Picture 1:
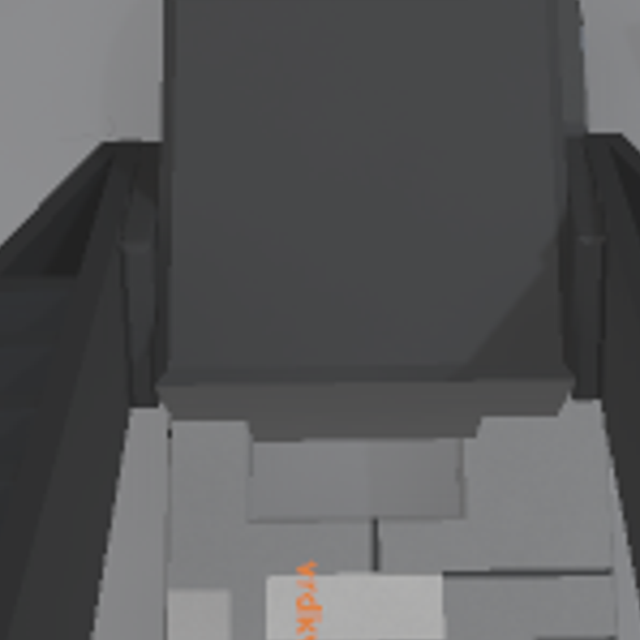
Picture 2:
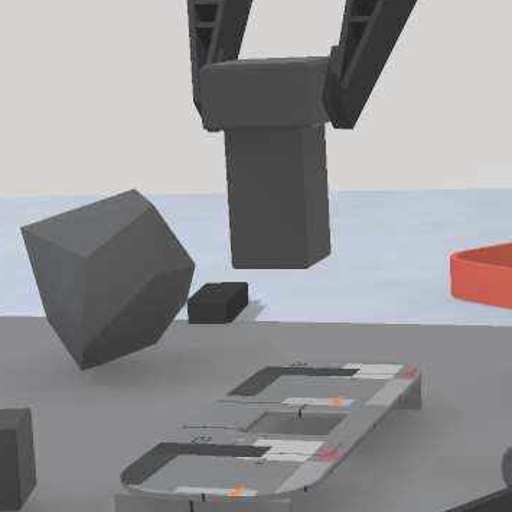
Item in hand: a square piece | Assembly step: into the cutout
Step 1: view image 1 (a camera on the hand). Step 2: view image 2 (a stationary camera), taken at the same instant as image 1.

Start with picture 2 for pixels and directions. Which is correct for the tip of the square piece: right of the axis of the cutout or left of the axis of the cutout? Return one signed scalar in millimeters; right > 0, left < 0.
-1.2
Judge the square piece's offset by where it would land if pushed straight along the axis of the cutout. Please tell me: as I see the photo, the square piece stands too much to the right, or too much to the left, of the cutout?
Too much to the left
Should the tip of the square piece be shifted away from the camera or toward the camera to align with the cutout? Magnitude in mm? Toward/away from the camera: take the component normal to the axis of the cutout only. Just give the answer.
Toward, 0.3 mm
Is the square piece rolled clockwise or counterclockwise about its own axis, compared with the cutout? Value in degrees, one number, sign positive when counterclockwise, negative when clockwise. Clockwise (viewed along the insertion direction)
0
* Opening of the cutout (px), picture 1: (354, 411)
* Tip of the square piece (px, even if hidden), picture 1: (363, 331)
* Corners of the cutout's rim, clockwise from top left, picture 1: (252, 311), (454, 308), (460, 514), (251, 518)
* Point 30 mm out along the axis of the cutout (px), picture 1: (351, 358)
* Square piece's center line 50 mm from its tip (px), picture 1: (363, 180)
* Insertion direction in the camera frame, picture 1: [-0.01, 0.36, 0.93]
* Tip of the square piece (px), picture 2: (282, 262)
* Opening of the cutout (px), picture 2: (294, 421)
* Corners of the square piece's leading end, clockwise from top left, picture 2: (235, 269), (259, 256), (328, 256), (307, 269)
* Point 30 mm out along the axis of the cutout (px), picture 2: (289, 308)
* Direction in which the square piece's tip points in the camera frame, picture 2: [0.05, 0.98, 0.19]
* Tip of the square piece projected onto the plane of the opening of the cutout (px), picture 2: (290, 421)
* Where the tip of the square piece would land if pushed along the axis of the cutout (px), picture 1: (365, 409)
